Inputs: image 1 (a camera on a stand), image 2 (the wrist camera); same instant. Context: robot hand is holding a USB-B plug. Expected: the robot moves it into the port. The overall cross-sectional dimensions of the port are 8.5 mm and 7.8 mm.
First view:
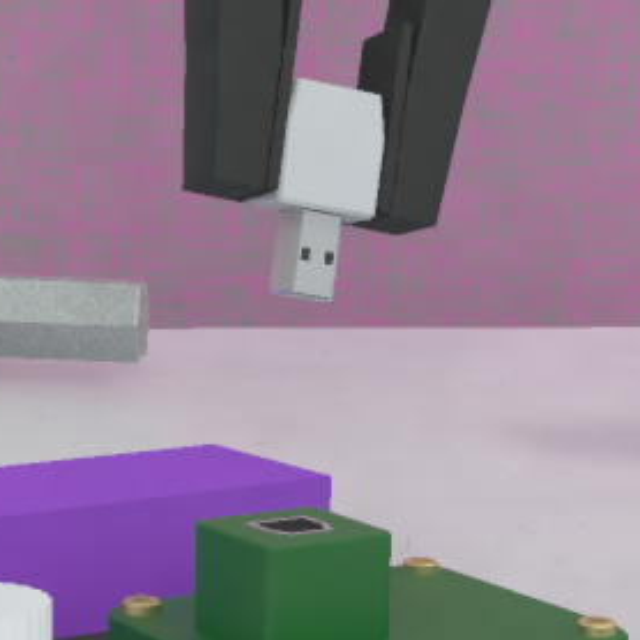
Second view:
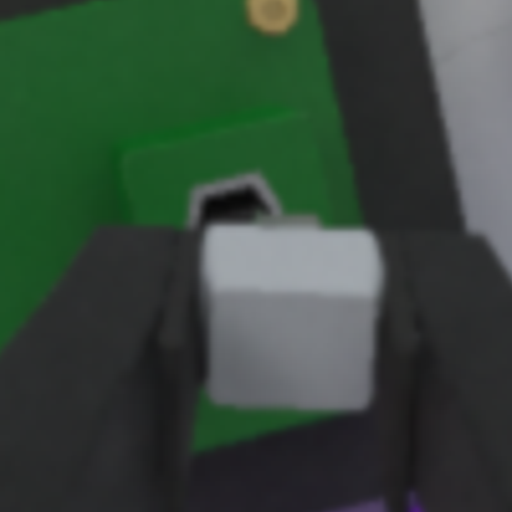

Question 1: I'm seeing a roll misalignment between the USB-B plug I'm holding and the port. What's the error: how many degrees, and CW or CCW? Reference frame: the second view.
15° CW

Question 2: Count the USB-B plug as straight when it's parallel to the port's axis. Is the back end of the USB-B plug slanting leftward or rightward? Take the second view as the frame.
It slants leftward.

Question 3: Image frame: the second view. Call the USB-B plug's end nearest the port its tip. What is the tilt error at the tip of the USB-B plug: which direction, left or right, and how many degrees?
Right, 9°

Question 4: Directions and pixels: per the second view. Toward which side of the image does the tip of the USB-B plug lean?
Right

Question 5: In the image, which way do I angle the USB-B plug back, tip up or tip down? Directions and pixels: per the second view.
Tip down

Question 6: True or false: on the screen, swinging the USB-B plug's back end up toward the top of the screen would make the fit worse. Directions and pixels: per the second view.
False

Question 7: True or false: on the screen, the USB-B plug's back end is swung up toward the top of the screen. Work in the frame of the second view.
False

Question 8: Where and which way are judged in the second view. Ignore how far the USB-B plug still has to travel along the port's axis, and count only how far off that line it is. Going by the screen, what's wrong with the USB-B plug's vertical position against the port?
It's high

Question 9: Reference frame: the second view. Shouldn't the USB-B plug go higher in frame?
No

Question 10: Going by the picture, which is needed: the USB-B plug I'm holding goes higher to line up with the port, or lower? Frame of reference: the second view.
lower
